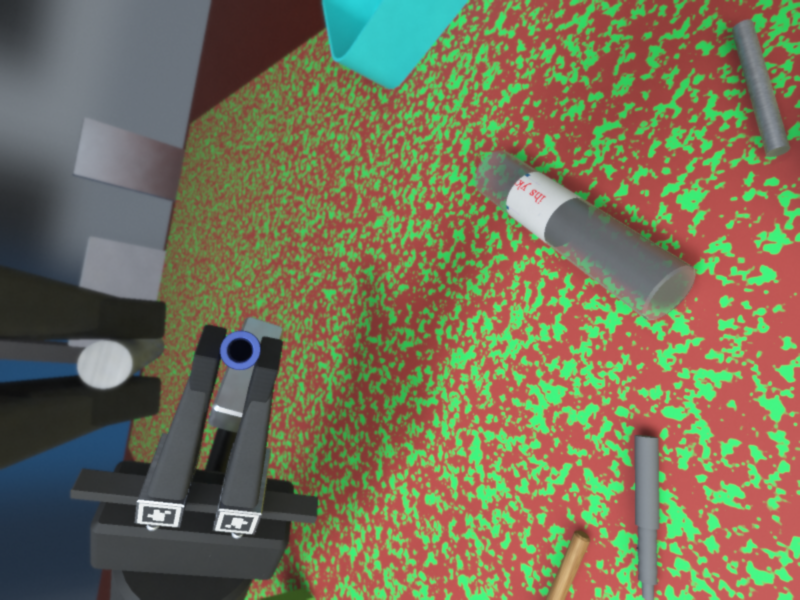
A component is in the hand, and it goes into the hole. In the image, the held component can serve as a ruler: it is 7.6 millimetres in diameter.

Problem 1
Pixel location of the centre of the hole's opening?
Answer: (240,350)
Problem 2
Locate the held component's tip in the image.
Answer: (149,346)
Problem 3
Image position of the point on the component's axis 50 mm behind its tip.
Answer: (117,359)
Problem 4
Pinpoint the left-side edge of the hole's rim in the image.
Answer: (227,350)
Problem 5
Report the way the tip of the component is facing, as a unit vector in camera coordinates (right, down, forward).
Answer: [-0.37, 0.04, 0.93]
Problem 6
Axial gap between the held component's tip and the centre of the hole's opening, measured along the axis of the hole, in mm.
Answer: Hard to tell when looking along the axis: about 8 to 25 mm. A look from the side would help.
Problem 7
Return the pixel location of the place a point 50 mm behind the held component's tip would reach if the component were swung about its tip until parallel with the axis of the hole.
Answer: (98,344)
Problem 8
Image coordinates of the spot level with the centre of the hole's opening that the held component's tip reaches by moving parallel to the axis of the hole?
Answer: (155,347)
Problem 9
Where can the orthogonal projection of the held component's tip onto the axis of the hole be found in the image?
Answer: (240,350)
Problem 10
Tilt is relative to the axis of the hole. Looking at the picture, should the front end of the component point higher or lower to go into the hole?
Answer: lower
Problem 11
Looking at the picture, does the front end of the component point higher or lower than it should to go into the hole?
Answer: higher
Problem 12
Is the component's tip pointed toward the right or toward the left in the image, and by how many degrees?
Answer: Toward the left, 4°
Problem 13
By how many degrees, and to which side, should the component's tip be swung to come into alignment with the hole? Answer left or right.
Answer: 4 degrees, right
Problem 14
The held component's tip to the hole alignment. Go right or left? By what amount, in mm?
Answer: right, 24.0 mm
